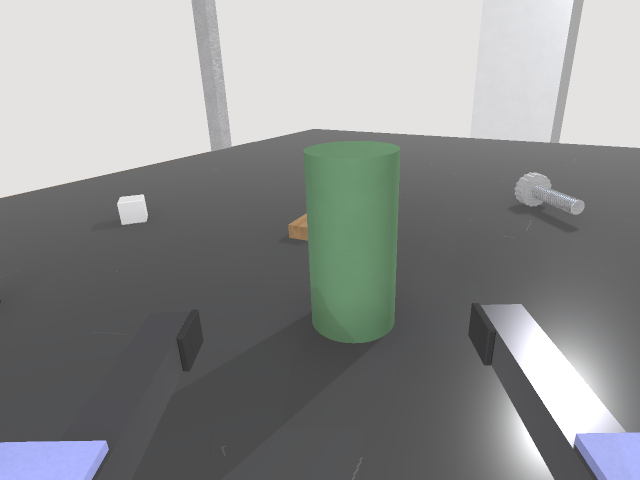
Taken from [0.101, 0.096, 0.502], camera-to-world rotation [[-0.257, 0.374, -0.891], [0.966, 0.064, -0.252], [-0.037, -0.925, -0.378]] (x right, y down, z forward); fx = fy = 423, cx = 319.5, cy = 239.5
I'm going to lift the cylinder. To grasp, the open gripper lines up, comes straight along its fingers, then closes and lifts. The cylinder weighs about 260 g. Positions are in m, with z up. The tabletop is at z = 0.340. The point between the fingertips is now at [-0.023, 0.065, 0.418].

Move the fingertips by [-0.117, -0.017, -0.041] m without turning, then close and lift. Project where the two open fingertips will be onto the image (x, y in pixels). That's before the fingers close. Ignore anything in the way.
[278, 276] and [425, 272]

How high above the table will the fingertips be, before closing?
0.037 m

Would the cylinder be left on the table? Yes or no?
No

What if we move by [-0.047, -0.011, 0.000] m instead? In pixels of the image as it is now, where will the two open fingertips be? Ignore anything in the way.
[231, 266] and [437, 260]

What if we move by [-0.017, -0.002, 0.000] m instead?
[217, 300] and [460, 295]
